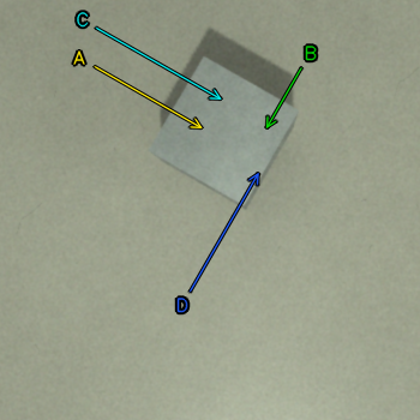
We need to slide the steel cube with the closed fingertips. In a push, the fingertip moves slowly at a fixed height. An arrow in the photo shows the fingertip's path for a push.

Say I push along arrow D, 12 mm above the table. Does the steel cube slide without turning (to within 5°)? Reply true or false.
false
